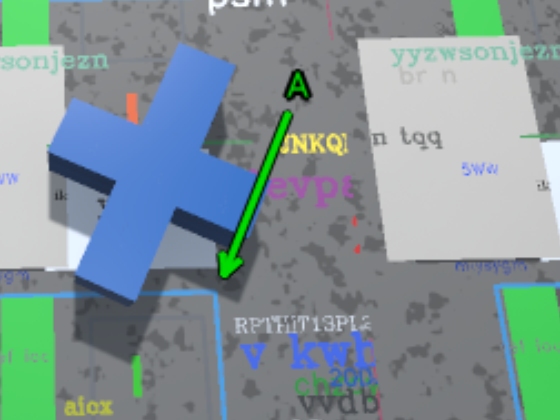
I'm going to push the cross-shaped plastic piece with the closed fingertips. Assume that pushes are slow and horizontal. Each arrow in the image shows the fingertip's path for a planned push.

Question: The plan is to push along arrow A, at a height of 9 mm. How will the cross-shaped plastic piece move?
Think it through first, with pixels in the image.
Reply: The push goes from (287, 114) to (224, 274).
In the image, it goes mostly down.
The center of mass is at (153, 175).
The push's line passes right of the center of mass.
Pushing down, right of the center of mass, turns it clockwise.
Answer: It slides, and turns clockwise by about 45° (seen from above).
